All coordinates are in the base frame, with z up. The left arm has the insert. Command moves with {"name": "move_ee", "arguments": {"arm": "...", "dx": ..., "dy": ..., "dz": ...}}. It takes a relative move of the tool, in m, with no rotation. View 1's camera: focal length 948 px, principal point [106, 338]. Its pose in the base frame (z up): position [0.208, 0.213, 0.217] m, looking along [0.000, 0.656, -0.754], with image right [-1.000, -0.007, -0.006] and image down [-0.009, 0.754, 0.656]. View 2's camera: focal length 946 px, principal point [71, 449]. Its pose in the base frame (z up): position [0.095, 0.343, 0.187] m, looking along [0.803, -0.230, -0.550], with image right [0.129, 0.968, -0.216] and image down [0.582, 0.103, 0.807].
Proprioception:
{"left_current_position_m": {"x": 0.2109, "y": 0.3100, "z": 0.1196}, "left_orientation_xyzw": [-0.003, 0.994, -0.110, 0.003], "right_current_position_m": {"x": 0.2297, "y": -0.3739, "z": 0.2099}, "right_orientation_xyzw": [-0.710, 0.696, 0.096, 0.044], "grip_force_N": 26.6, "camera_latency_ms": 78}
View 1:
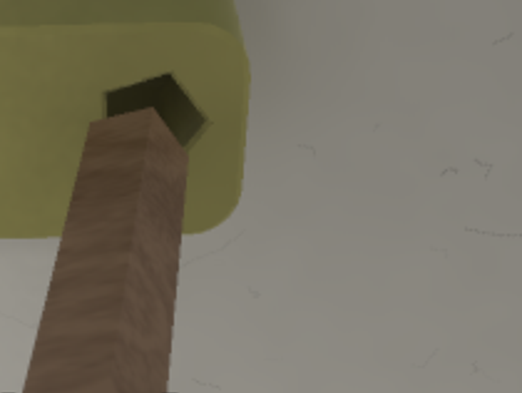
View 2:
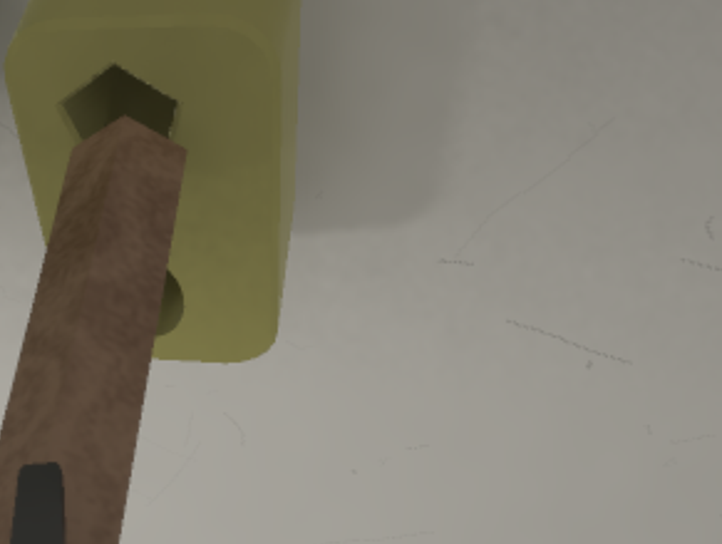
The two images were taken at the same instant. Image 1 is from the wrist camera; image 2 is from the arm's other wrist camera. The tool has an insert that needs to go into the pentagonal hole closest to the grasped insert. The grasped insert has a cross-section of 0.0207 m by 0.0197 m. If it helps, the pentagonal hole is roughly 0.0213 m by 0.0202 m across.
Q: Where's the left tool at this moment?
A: {"x": 0.2109, "y": 0.3100, "z": 0.1196}
